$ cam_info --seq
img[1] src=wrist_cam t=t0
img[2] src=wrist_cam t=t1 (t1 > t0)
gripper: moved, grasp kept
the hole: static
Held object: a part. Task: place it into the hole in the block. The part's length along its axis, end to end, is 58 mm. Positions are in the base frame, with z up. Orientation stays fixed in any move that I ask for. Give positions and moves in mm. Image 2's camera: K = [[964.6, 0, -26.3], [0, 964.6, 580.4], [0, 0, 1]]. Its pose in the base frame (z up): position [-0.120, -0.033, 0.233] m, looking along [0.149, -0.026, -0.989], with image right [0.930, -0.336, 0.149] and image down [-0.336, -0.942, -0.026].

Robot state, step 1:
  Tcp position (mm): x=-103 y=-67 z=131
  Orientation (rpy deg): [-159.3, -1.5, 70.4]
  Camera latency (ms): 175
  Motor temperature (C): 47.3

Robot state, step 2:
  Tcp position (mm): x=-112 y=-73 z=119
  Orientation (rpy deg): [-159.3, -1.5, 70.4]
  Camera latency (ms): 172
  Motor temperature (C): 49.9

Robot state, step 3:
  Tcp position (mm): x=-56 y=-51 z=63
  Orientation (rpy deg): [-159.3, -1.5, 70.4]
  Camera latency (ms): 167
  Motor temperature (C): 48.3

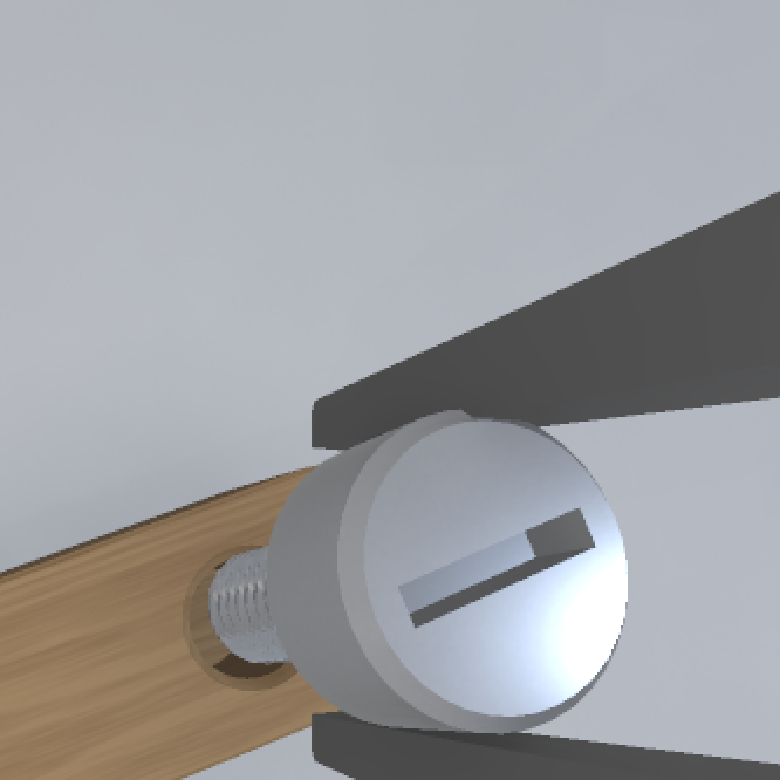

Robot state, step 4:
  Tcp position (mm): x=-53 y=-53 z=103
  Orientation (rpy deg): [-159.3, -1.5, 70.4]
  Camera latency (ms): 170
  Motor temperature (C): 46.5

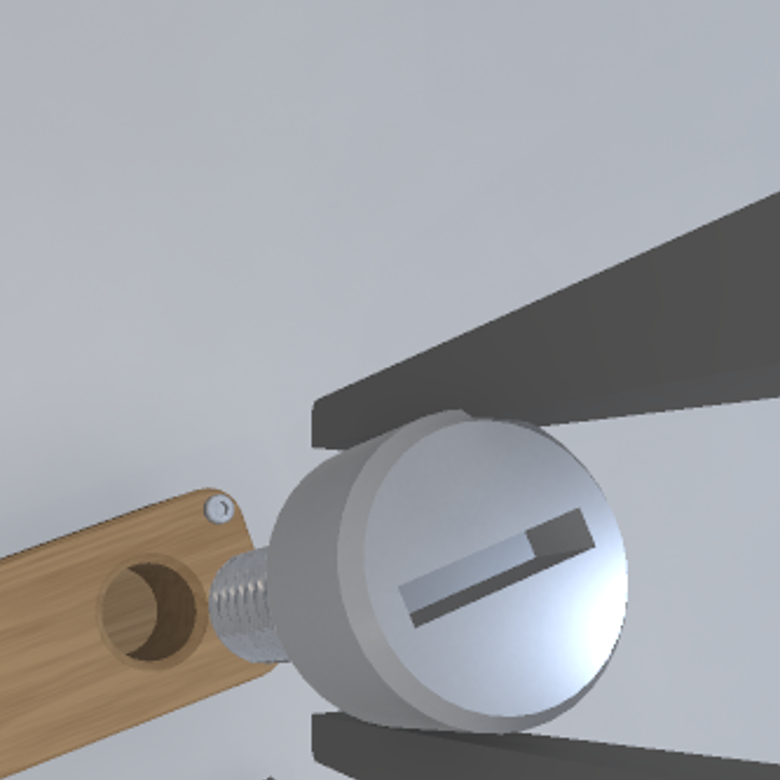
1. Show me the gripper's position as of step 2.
x=-112 y=-73 z=119

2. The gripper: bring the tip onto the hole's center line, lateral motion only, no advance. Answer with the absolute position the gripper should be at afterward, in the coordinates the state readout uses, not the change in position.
x=-58 y=-52 z=103

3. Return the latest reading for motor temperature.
46.5 C

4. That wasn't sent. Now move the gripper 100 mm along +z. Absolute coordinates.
x=-53 y=-53 z=203
